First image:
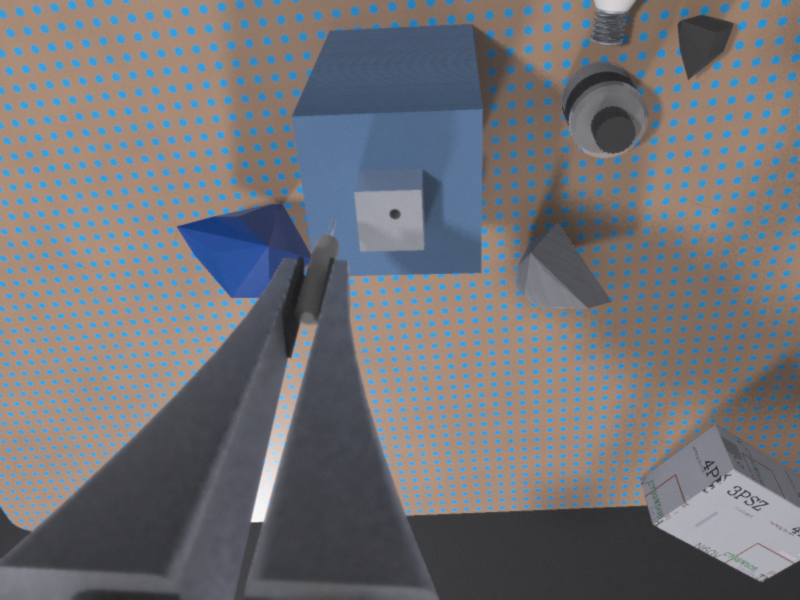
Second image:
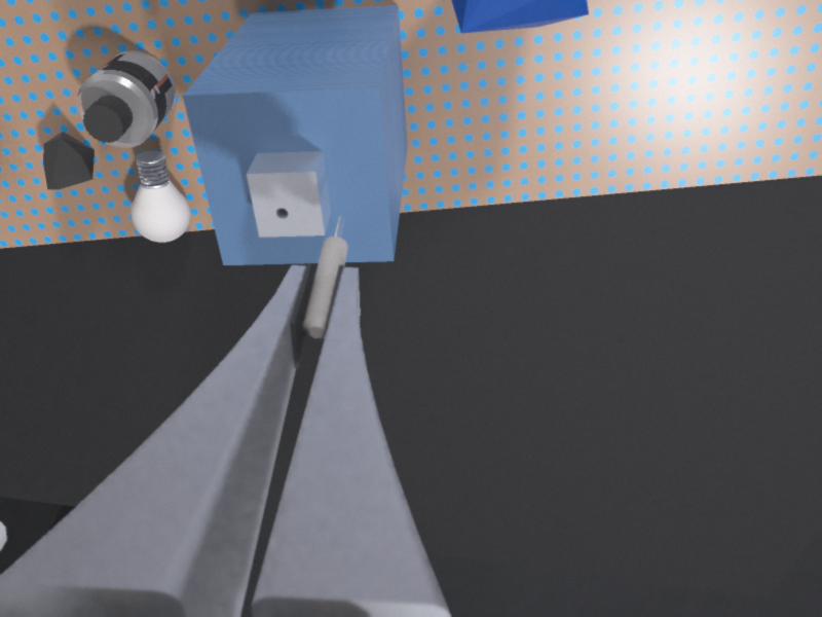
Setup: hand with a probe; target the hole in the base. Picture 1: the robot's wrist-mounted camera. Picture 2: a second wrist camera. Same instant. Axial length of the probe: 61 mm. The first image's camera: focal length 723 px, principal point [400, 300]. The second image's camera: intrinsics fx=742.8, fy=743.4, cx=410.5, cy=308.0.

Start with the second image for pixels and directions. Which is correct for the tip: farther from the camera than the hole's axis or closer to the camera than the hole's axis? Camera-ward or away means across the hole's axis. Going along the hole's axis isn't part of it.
closer

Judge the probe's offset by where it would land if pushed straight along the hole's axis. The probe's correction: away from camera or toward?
Away from the camera.

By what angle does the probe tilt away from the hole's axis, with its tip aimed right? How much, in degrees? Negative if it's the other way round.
-1.0

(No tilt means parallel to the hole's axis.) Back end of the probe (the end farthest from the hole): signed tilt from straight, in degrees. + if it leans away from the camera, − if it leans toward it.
2.4°

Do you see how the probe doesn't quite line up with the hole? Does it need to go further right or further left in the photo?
It needs to go further left.
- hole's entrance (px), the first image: [395, 214]
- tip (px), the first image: [334, 217]
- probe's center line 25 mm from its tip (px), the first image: [325, 253]
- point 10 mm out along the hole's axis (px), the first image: [393, 228]
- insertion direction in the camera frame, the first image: [0.05, -0.58, 0.81]
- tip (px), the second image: [342, 213]
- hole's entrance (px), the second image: [282, 213]
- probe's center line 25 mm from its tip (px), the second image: [333, 256]
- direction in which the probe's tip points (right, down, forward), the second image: [0.04, -0.62, 0.78]
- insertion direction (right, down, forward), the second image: [0.05, -0.58, 0.81]
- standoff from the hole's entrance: 1.3 mm
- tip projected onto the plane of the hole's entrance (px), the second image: [343, 211]
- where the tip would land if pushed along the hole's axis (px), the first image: [335, 215]
